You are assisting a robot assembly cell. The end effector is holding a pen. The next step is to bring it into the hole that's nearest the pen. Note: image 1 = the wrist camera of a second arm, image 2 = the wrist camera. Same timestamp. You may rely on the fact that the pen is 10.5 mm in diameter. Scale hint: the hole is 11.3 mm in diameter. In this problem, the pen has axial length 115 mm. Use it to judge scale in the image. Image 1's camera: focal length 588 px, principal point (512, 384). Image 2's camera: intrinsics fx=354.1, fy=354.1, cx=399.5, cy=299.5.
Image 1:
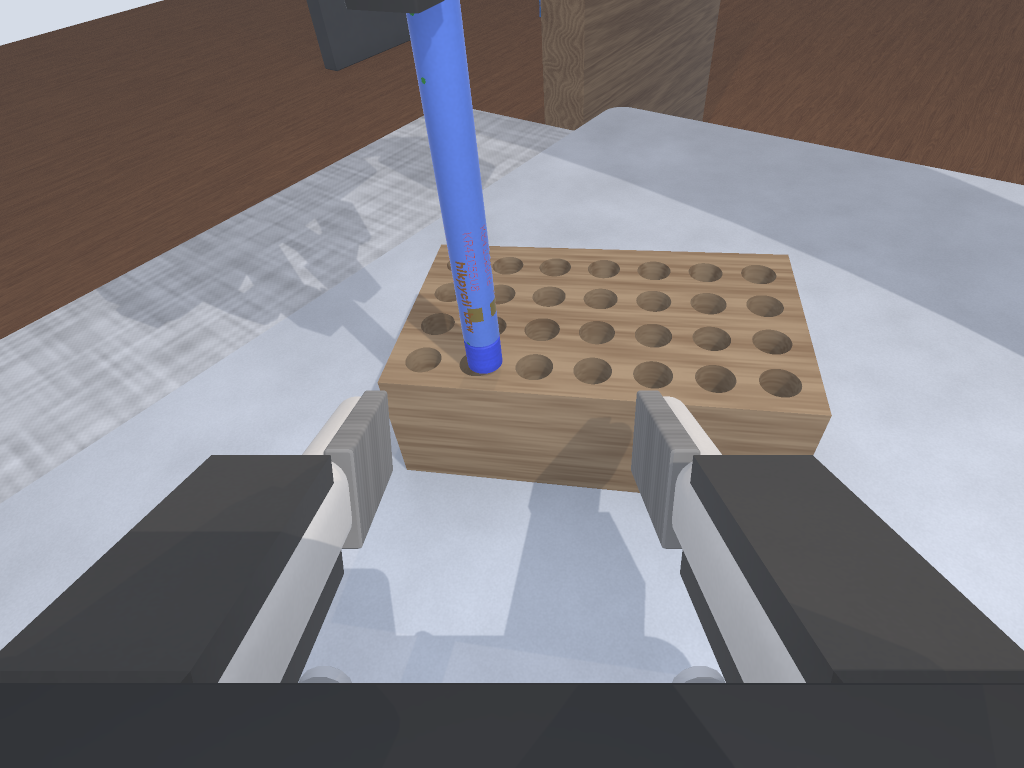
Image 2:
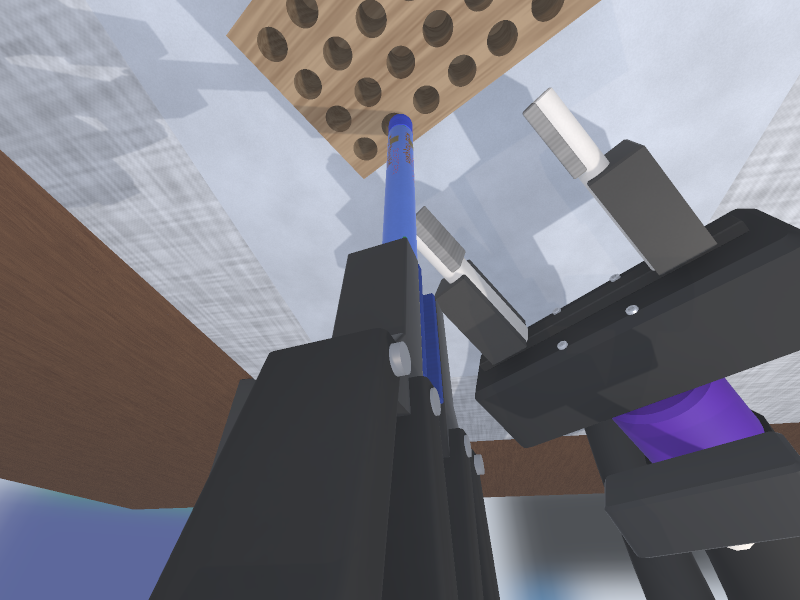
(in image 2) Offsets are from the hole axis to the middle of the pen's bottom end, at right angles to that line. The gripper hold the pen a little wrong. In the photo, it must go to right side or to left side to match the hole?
Left side

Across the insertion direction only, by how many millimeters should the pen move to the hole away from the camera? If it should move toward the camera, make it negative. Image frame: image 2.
+1 mm

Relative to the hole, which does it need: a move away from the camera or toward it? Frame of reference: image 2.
away

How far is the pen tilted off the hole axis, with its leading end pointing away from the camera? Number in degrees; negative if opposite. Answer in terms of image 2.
0

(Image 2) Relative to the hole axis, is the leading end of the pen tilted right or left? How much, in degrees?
0 degrees

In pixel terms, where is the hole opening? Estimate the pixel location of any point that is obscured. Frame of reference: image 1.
(477, 363)

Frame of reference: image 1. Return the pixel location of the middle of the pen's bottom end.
(485, 363)

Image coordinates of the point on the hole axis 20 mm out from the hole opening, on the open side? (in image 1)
(469, 311)

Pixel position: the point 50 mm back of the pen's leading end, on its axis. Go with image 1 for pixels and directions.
(463, 214)

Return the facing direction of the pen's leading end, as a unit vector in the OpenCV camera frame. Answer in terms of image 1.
[0.08, 0.70, 0.71]

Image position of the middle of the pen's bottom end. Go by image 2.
(400, 125)

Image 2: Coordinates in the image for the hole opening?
(394, 125)

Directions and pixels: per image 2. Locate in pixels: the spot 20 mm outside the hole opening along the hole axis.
(393, 148)

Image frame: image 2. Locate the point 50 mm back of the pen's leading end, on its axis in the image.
(400, 189)

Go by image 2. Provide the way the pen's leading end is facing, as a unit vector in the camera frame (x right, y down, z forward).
[0.01, -0.77, 0.64]

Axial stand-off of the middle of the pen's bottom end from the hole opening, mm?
1 mm

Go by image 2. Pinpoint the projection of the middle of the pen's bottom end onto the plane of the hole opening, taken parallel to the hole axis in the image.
(400, 124)

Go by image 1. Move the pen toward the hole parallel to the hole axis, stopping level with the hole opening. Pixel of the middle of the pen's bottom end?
(485, 366)
